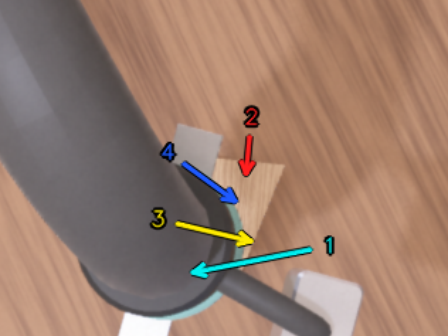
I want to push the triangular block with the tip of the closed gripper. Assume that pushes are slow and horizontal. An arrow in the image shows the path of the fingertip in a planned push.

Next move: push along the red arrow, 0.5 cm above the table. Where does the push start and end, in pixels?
From [249, 136] to [246, 173]

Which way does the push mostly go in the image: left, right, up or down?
down

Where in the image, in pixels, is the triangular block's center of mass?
[242, 204]

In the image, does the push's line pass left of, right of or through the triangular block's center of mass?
Through it

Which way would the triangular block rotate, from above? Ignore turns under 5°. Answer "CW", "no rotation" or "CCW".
no rotation
